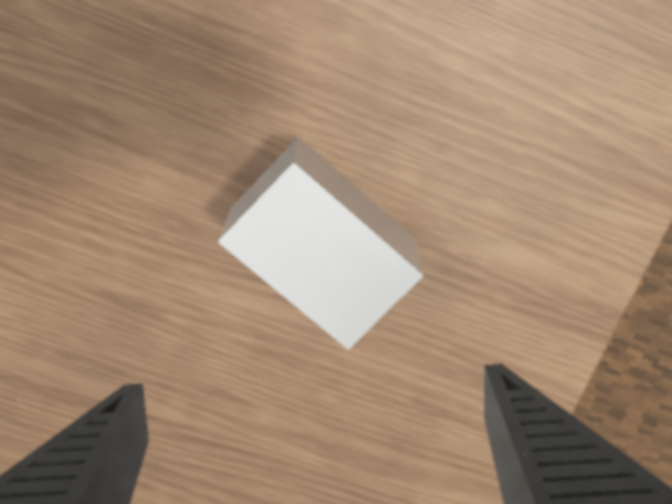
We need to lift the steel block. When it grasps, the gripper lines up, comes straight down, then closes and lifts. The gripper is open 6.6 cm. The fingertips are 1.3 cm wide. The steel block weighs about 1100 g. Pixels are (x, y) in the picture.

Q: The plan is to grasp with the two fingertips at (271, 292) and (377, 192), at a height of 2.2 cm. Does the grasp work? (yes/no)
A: yes
